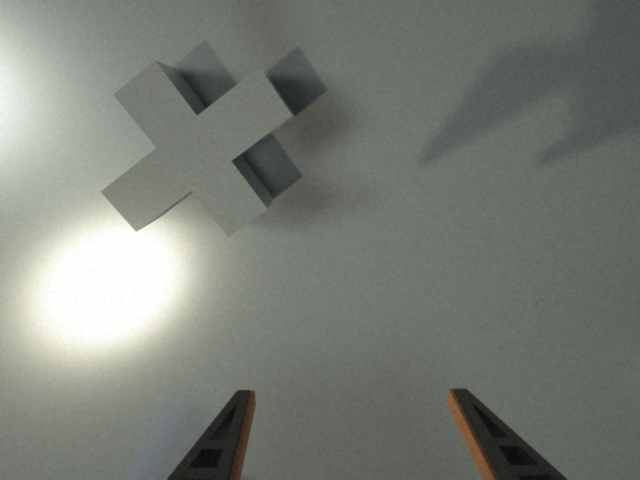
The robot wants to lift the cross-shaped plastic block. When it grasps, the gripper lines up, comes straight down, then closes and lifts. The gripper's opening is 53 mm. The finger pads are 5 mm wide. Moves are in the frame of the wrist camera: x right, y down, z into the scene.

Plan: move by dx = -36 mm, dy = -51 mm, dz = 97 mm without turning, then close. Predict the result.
A finger catches its edge, and pushes it aside.
